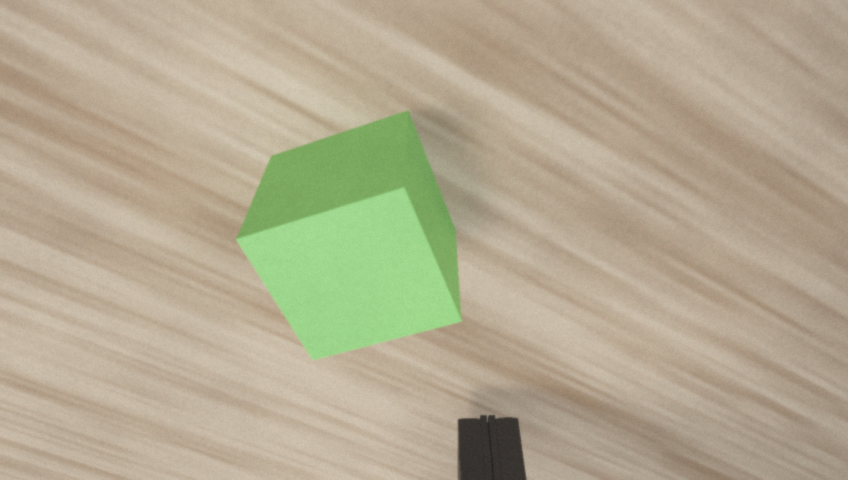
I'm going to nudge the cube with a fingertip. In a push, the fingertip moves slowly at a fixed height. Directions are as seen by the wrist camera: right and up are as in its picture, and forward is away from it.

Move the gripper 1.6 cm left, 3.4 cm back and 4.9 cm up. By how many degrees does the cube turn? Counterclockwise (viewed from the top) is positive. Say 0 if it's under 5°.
47
